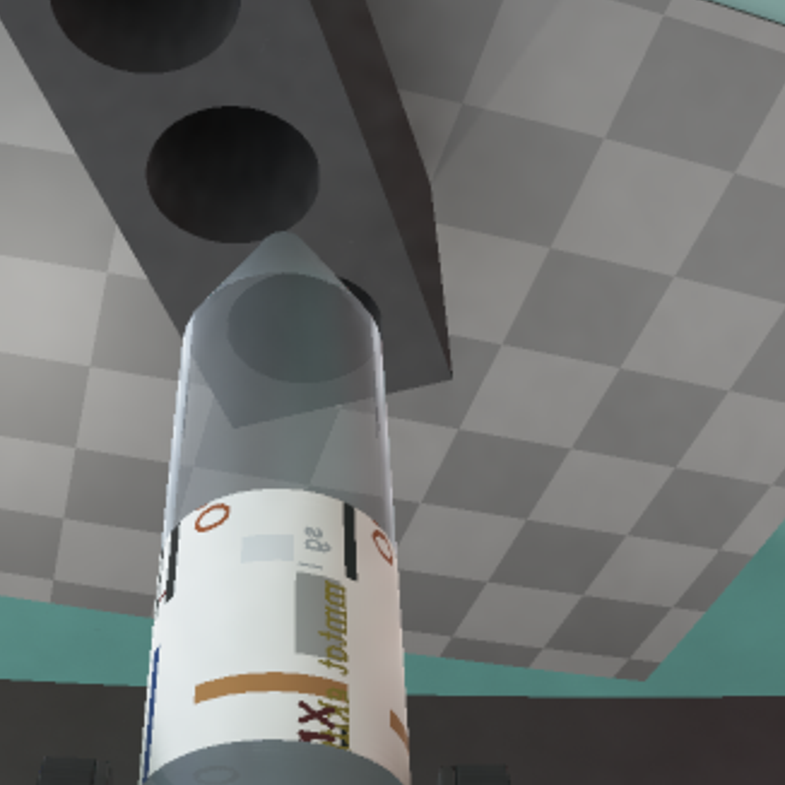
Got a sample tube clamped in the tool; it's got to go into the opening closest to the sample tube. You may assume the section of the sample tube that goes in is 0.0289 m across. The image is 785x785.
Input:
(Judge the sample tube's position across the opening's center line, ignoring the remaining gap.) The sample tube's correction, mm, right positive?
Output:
-9 mm

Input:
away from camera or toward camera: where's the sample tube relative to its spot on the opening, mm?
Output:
toward camera, 7 mm

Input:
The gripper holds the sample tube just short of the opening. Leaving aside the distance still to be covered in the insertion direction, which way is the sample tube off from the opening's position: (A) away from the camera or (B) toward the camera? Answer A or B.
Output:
B

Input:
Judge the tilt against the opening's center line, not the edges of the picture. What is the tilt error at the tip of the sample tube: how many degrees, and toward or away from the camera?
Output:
5.6° away from the camera

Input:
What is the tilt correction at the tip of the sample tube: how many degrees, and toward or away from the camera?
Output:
5.6° toward the camera
